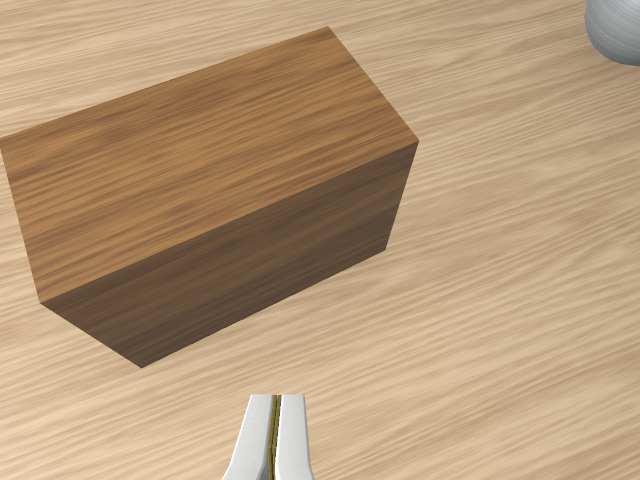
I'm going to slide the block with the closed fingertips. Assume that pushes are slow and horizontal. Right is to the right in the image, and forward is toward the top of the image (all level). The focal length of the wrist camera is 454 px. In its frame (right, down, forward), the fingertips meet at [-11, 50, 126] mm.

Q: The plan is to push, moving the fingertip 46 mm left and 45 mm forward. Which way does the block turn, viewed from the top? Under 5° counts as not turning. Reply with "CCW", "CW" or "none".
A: CW

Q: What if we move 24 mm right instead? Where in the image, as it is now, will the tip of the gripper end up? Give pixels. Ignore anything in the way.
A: [364, 420]

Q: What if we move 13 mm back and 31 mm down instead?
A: [283, 476]
